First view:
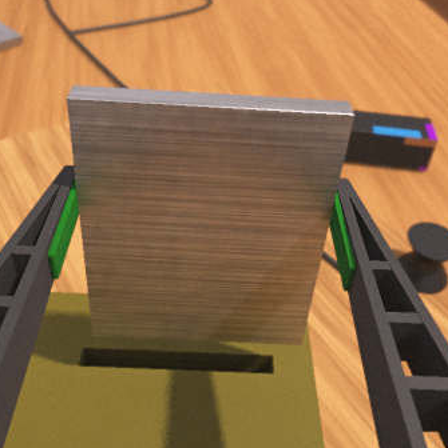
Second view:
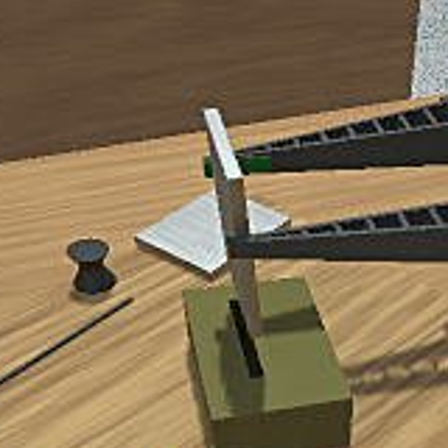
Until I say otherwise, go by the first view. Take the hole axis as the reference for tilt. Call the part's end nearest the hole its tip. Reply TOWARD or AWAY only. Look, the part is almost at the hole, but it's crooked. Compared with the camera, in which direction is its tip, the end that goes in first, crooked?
TOWARD
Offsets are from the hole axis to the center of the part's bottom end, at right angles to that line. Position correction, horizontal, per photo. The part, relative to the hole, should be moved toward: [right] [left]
Left
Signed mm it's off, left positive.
-5 mm
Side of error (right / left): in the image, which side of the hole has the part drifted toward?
Right
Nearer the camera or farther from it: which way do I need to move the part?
Farther from it.
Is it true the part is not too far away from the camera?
Yes
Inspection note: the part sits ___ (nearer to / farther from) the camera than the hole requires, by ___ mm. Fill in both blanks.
Nearer to, 2 mm
